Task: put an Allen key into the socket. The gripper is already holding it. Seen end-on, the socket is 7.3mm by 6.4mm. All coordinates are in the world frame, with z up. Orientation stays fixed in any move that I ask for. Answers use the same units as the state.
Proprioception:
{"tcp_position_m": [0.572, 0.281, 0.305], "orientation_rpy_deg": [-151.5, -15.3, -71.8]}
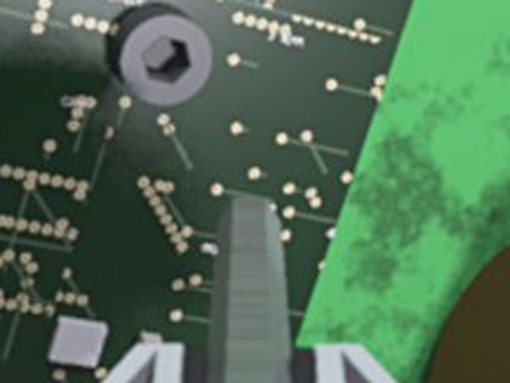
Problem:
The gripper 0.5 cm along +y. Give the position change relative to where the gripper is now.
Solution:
[0.000, 0.005, 0.000]
